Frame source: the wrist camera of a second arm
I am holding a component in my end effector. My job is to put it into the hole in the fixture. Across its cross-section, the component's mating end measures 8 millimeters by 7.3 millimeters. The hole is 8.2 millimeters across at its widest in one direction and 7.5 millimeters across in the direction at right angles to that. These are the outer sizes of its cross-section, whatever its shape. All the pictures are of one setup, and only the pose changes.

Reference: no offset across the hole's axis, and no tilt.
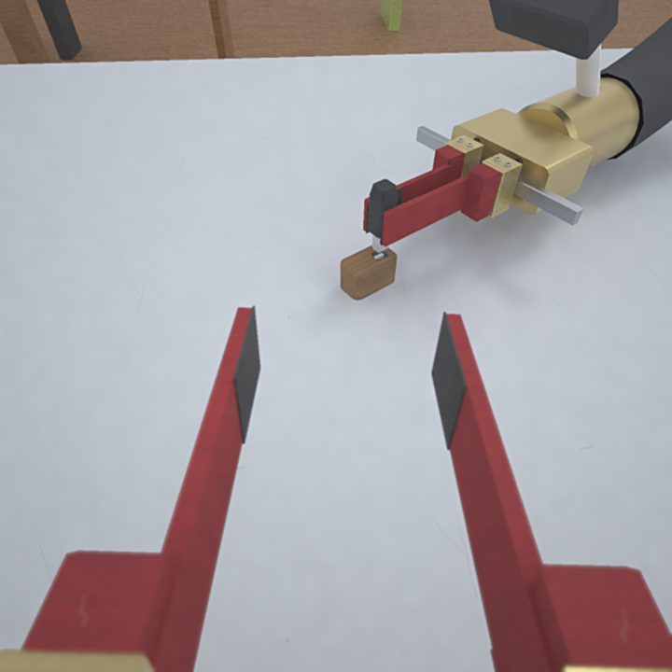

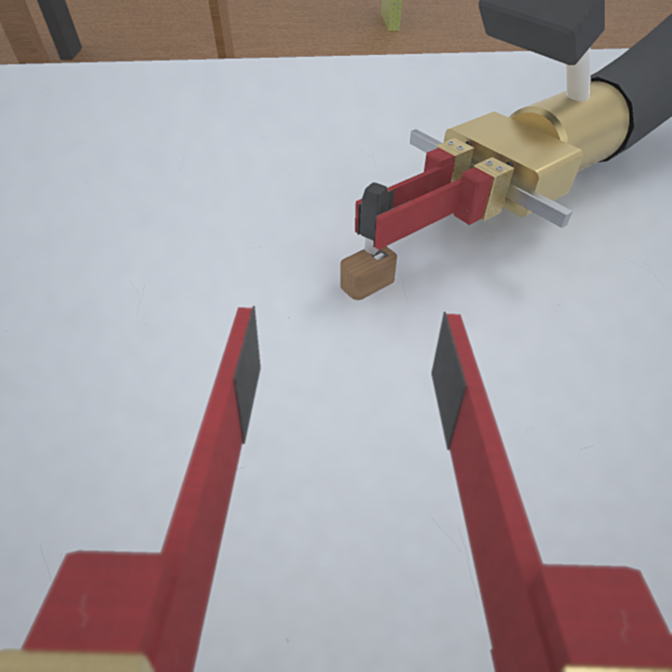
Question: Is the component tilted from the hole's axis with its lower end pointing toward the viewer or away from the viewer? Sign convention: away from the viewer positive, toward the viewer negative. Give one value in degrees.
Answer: 0.0
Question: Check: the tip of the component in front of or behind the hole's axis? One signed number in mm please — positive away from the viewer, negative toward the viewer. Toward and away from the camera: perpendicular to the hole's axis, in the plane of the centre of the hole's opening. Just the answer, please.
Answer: 2.0
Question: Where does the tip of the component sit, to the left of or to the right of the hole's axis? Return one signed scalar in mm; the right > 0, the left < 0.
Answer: -4.4

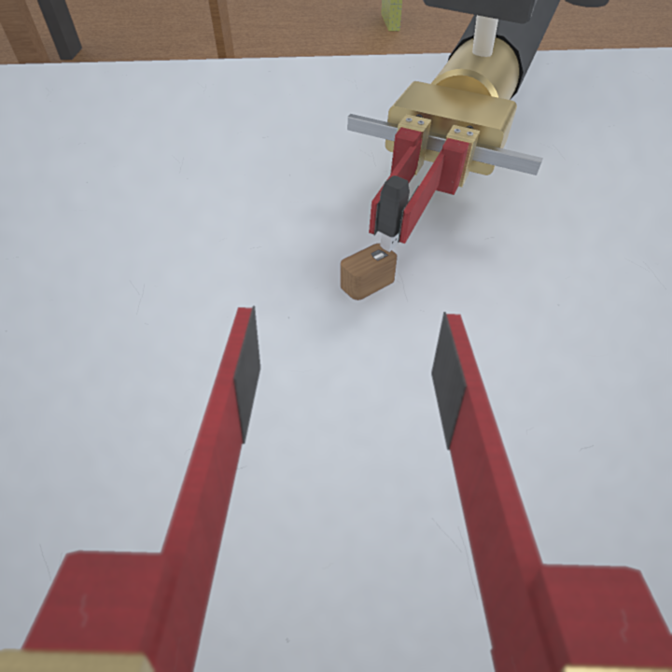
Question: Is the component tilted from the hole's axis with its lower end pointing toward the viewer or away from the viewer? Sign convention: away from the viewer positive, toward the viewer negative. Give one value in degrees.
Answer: 1.6
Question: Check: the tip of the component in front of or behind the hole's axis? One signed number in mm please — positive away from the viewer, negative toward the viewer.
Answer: -6.0
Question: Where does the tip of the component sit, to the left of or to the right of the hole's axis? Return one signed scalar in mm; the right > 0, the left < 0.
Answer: 5.0

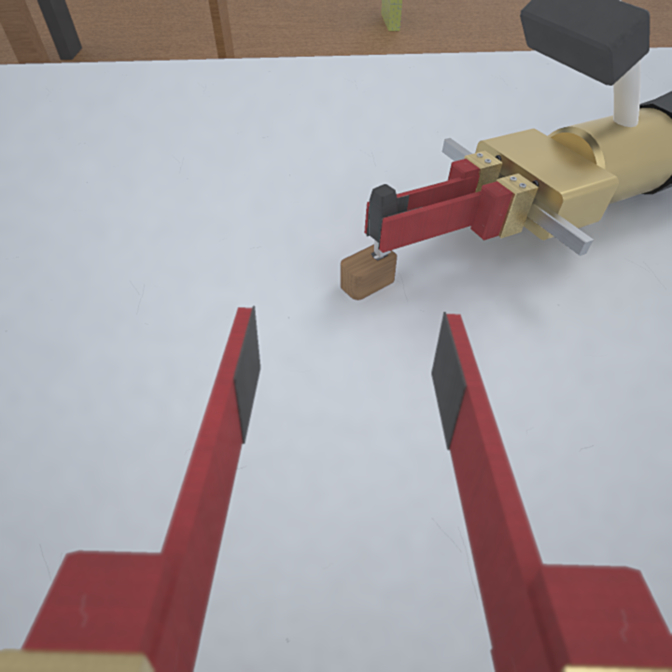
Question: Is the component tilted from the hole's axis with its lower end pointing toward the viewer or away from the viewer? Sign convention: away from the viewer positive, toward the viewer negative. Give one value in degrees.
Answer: 0.7
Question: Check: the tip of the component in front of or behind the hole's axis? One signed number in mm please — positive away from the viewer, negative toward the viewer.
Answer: -2.2
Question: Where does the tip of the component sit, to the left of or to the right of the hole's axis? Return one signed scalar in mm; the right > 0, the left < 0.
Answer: 1.5

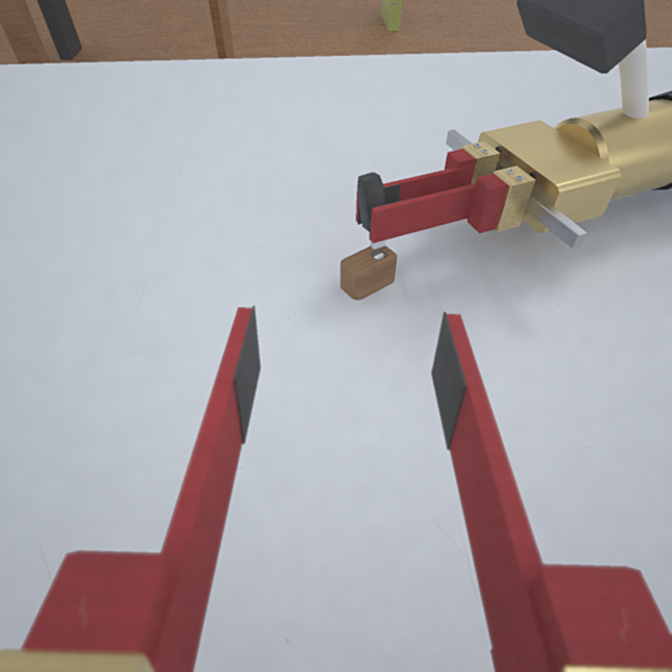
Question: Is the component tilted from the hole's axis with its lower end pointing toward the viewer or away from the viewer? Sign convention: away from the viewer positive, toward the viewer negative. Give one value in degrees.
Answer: -10.8
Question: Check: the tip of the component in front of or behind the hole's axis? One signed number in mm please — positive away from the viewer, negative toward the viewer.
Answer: -1.0
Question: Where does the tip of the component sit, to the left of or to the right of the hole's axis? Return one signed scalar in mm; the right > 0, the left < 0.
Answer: -1.2

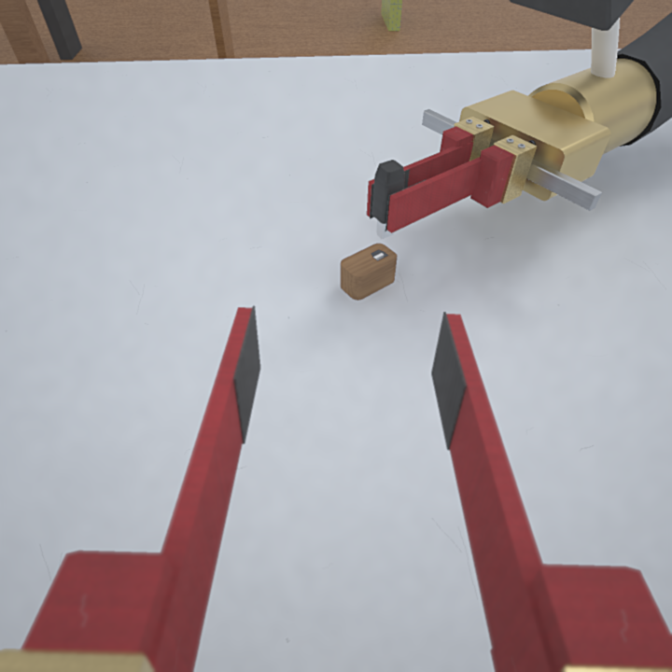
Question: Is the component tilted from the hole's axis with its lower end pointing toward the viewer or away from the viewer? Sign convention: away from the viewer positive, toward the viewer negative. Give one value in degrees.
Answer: 0.9
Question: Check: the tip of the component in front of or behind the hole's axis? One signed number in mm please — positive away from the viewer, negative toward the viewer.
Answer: -7.2
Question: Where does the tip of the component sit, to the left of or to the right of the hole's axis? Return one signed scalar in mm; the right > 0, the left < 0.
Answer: 1.9

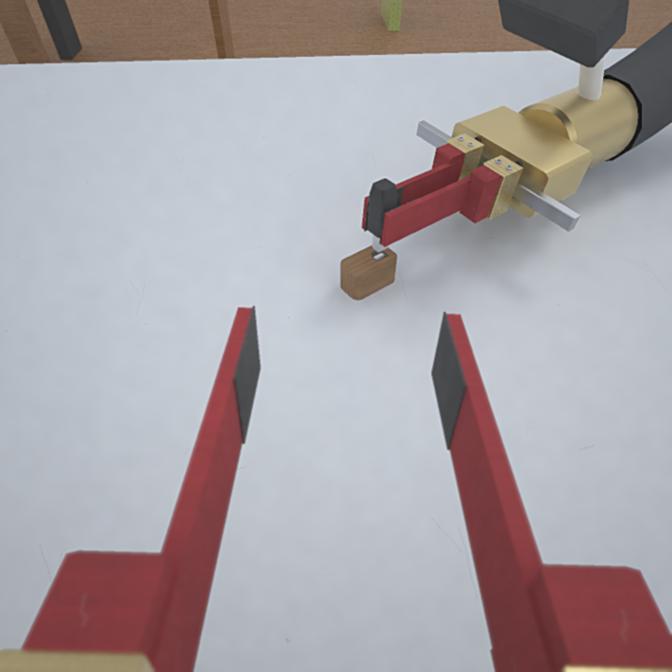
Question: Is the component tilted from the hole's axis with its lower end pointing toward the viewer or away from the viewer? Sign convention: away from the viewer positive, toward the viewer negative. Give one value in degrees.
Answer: 0.1
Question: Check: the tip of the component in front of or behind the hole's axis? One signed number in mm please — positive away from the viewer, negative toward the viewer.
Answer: 0.0
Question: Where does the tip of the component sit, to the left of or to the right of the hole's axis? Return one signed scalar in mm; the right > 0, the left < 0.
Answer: 0.0

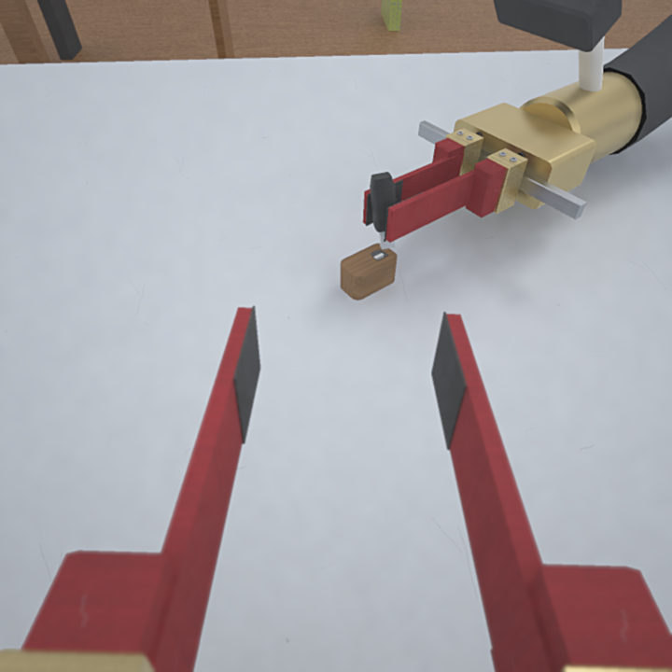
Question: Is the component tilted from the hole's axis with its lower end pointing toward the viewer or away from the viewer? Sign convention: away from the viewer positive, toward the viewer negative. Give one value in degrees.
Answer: -10.5
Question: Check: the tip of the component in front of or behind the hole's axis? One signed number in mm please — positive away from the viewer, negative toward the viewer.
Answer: -2.3
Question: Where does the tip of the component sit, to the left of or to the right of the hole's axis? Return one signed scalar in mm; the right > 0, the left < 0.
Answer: 4.5
